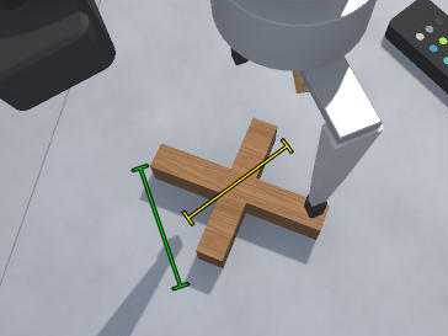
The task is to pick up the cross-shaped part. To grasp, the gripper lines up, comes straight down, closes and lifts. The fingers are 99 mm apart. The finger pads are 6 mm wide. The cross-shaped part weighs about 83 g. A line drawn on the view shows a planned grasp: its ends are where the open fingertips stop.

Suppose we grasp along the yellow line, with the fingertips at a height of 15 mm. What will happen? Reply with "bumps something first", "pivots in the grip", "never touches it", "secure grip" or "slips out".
secure grip
